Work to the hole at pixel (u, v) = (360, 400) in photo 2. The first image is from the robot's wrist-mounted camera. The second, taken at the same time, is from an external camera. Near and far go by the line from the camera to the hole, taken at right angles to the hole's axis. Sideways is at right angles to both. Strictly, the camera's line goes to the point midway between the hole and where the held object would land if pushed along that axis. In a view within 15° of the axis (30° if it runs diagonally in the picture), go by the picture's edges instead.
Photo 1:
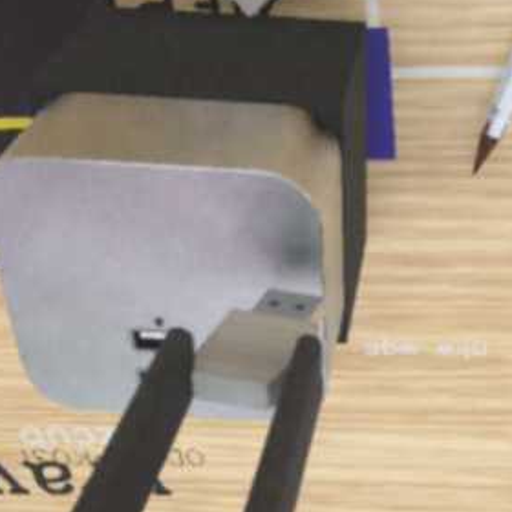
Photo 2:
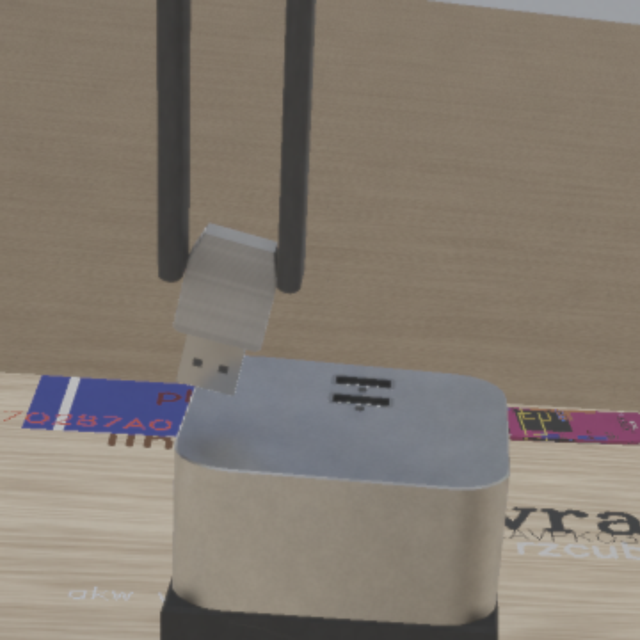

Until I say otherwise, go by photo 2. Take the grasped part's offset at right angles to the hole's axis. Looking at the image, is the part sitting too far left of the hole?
Yes
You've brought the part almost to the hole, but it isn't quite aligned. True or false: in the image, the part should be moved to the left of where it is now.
False
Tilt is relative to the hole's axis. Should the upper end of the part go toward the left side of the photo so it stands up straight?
Yes
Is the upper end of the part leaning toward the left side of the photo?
No
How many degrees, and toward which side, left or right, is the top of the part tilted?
10 degrees, right
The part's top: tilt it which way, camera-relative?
Away from the camera.
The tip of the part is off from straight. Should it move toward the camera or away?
toward
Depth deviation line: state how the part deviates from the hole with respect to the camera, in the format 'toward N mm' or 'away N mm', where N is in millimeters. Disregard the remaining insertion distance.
toward 15 mm
